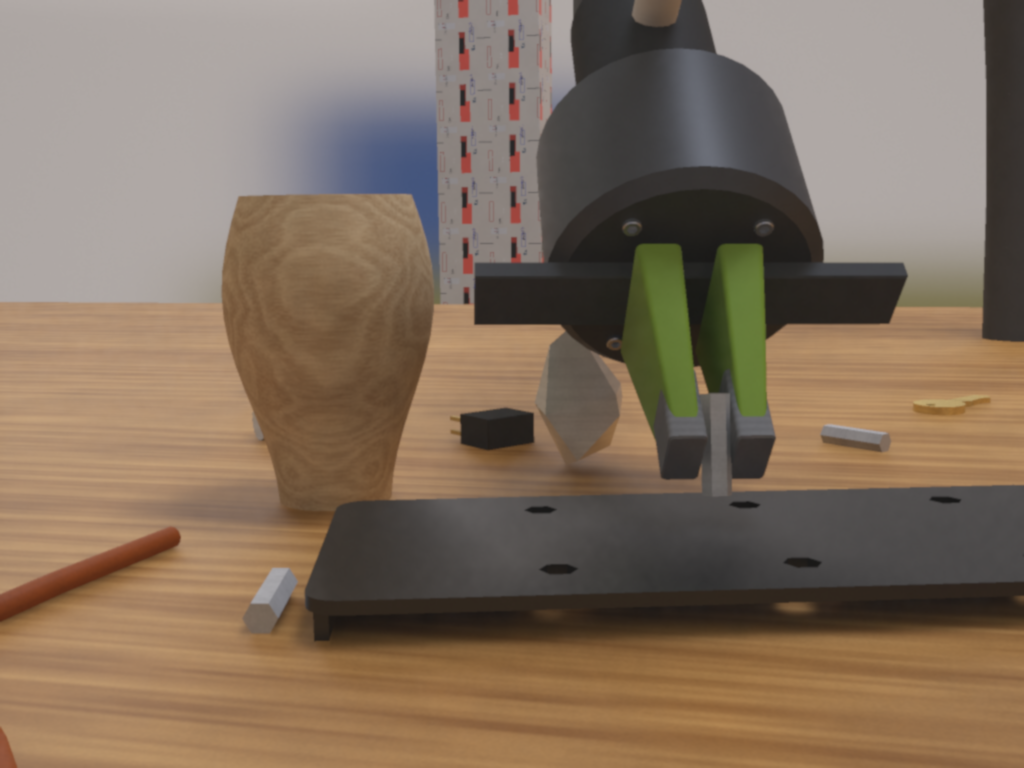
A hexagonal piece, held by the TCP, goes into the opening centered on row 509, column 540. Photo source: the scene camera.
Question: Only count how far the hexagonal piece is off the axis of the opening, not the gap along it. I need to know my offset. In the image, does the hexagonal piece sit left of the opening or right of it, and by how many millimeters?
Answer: Right of it, 43.0 mm
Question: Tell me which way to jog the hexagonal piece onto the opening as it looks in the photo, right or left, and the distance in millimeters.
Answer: Left, 43.0 millimeters
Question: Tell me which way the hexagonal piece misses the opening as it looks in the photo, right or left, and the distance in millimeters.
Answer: Right, 43.0 millimeters
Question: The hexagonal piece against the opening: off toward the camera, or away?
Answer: toward the camera
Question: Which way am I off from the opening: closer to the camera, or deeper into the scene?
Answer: Closer to the camera.
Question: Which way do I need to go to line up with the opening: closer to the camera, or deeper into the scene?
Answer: Deeper into the scene.
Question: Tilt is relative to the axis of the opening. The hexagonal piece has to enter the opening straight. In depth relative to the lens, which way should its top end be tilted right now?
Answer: Toward the lens
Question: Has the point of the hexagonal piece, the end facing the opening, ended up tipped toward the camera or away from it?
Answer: Toward the camera
